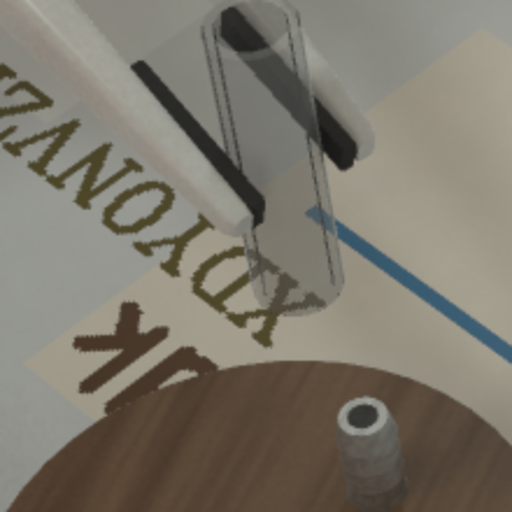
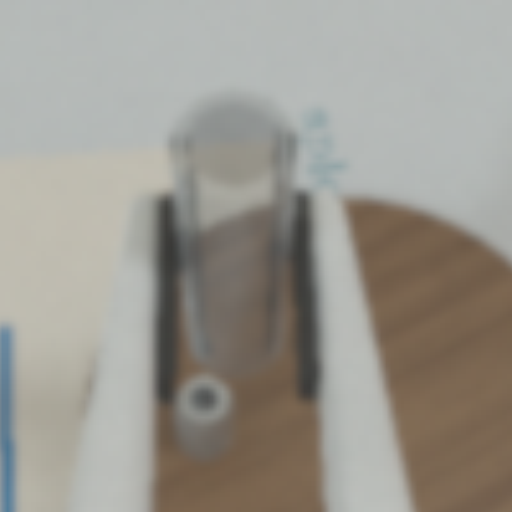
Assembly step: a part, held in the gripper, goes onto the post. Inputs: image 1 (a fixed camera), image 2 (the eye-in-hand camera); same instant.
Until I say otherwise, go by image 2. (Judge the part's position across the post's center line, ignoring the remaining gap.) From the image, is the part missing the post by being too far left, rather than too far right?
No
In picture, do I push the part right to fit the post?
No
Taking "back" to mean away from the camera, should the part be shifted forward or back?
back
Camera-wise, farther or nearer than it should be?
Nearer
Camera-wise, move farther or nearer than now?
Farther
